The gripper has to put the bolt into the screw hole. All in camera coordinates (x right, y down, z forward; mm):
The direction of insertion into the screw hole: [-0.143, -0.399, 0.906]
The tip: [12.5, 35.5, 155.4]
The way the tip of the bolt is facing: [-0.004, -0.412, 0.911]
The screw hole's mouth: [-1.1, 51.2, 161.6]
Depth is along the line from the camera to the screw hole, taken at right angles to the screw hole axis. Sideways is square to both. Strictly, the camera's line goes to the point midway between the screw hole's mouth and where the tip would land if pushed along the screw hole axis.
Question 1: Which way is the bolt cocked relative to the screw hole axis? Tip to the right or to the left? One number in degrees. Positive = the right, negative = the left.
8
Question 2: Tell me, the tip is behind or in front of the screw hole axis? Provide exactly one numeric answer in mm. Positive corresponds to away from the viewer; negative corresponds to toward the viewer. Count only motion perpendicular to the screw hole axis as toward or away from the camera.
-13.4
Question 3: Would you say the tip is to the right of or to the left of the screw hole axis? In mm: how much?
Right, 17.0 mm
